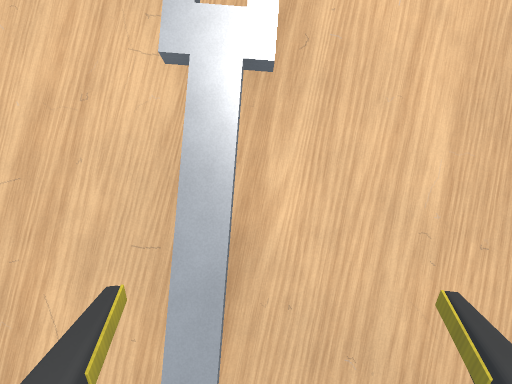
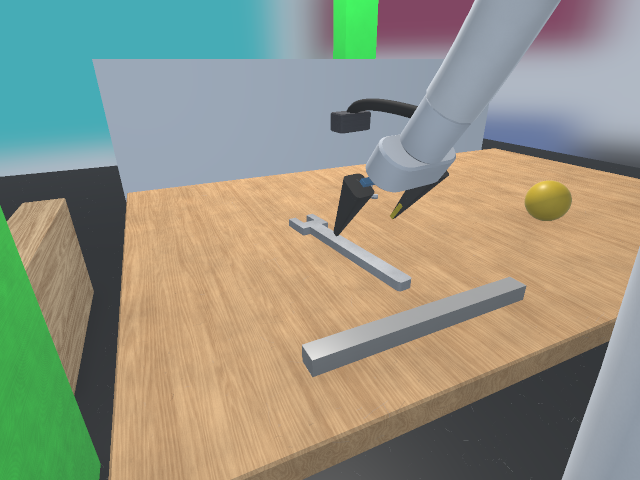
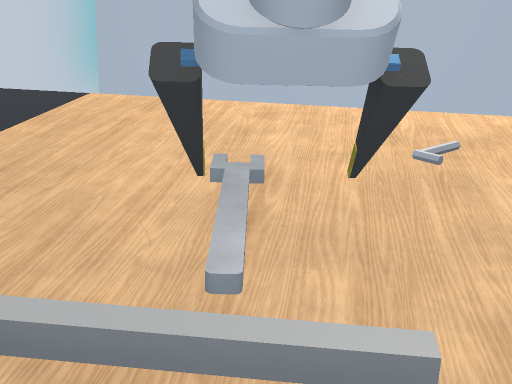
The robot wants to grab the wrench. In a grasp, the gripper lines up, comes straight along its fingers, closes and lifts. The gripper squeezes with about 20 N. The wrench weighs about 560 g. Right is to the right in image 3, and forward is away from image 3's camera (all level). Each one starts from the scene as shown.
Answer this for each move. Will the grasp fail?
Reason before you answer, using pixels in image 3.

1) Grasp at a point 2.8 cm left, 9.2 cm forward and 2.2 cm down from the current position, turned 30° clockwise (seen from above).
Open fingertips: (189, 158) and (293, 175)
Their height above the table: 1.2 cm
Way in: clear.
The fingers overlap it by 0.2 cm from their tips.
They meet a corner or a slope.
That's too steep for friction to hold.
Answer: Yes.

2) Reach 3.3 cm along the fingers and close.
Open fingertips: (205, 200) and (340, 202)
Their height above the table: 0.8 cm
Way in: clear.
The fingers overlap it by 0.8 cm from their tips.
Width at the pads: 2.1 cm
Once gripped, the pads press on it about 5° from head-on.
Weight: about 560 g
Center of mass: (233, 201)
The pads can hold that.
Answer: No.

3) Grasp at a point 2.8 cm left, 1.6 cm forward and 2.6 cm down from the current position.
Open fingertips: (167, 199) and (303, 201)
Their height above the table: 0.9 cm
Way in: clear.
The fingers overlap it by 0.7 cm from their tips.
Width at the pads: 2.0 cm
Once gripped, the pads press on it head-on.
Weight: about 560 g
Center of mass: (233, 201)
The pads can hold that.
Answer: No.

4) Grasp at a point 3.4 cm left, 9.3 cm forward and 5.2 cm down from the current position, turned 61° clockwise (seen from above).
Open fingertips: (204, 183) and (263, 217)
Their height above the table: -1.7 cm
Way in: a finger hits the wrench at (238, 187).
Answer: Yes.

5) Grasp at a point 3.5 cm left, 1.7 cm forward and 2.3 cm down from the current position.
Open fingertips: (158, 194) and (294, 195)
Their height above the table: 1.2 cm
Way in: clear.
The fingers overlap it by 0.3 cm from their tips.
Width at the pads: 2.0 cm
Once gripped, the pads press on it about 5° from head-on.
Weight: about 560 g
Center of mass: (233, 201)
The pads can hold that.
Answer: No.

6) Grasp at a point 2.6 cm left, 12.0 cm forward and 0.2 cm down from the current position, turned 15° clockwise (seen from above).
Open fingertips: (188, 131) and (299, 140)
Their height above the table: 3.2 cm
Way in: clear.
Between the pads: nothing. They close 2.2 cm short of it.
Answer: Yes.

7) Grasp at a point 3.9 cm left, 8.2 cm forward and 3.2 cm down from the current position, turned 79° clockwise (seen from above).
Open fingertips: (215, 164) and (238, 200)
Their height above the table: 0.2 cm
Way in: a finger hits the wrench at (225, 189).
Answer: Yes.

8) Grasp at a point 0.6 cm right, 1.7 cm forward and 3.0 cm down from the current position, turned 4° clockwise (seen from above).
Open fingertips: (214, 204) and (350, 208)
Their height above the table: 0.4 cm
Way in: clear.
The fingers overlap it by 1.2 cm from their tips.
Width at the pads: 2.0 cm
Once gripped, the pads press on it head-on.
Weight: about 560 g
Center of mass: (233, 201)
The pads can hold that.
Answer: No.
